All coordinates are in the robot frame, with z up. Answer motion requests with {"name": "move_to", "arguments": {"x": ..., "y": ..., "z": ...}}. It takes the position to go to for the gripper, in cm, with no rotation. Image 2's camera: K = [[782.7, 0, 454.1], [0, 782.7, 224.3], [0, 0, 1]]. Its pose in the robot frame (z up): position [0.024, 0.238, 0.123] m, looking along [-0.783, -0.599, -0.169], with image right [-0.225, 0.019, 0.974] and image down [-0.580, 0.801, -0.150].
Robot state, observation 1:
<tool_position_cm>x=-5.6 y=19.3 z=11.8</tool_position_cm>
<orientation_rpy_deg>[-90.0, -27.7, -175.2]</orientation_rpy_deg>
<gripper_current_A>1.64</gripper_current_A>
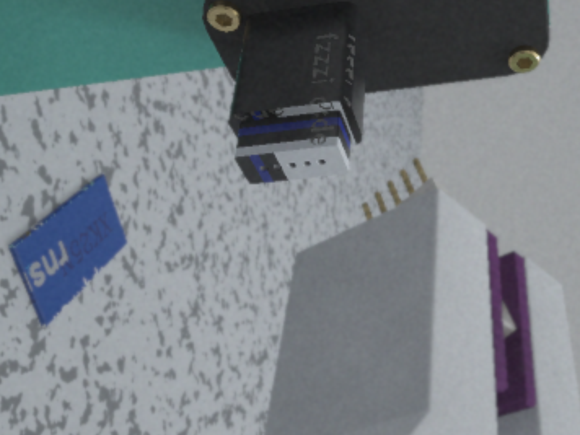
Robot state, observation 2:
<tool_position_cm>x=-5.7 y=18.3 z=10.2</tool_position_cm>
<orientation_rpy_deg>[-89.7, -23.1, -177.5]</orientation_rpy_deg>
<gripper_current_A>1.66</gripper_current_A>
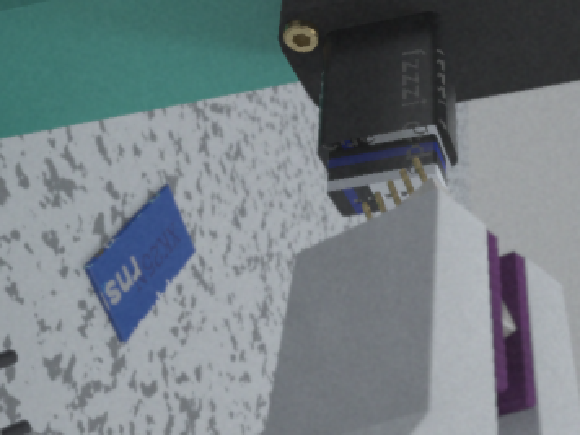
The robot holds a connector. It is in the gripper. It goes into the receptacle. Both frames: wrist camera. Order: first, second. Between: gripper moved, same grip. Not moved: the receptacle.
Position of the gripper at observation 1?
x=-5.6 y=19.3 z=11.8
